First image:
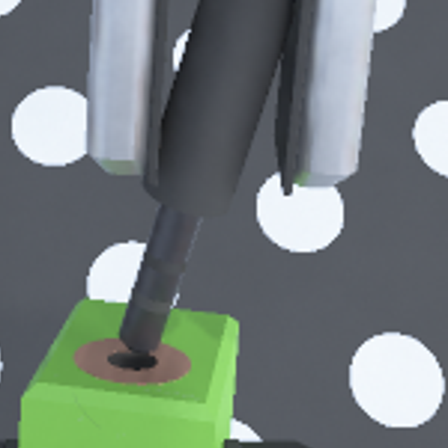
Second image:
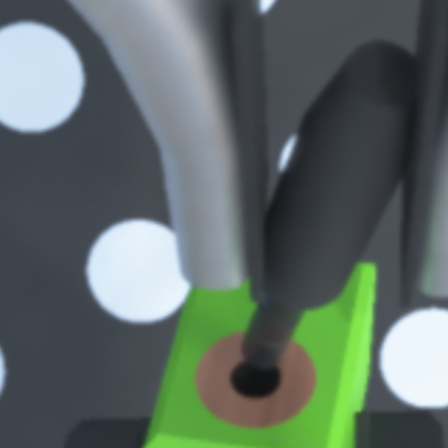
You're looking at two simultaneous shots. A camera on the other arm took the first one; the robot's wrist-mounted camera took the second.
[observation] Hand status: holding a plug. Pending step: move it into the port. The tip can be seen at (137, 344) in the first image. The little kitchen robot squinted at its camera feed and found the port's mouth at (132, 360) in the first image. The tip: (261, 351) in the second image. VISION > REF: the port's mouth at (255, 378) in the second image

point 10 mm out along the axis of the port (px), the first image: (140, 239)
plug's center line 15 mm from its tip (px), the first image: (189, 182)
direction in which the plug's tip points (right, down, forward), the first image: [-0.27, 0.93, 0.26]
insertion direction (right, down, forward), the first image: [-0.06, 0.99, 0.10]
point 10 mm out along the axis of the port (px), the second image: (253, 297)
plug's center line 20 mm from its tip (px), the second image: (318, 222)
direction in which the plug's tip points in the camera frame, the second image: [-0.23, 0.44, 0.87]
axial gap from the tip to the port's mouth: 0.5 mm
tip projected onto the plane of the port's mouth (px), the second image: (261, 355)
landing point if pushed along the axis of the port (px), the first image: (136, 350)

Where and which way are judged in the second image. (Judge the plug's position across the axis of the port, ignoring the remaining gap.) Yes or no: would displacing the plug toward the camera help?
Yes

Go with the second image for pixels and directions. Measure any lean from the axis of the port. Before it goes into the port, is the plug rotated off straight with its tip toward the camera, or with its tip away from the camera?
It's rotated with its tip away from the camera.

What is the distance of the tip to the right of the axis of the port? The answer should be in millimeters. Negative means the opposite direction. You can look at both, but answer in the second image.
0.5

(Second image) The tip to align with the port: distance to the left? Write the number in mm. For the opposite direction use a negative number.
0.5

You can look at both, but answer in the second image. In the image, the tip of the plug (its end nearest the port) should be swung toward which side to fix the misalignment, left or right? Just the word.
right

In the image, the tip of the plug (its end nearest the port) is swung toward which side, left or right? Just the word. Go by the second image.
left

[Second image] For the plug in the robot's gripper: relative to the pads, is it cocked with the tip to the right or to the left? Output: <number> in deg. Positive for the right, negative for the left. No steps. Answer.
-13

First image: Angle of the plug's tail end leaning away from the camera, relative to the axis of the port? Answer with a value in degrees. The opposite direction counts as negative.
-10

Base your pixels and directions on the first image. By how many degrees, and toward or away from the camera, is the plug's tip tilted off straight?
10 degrees, away from the camera.
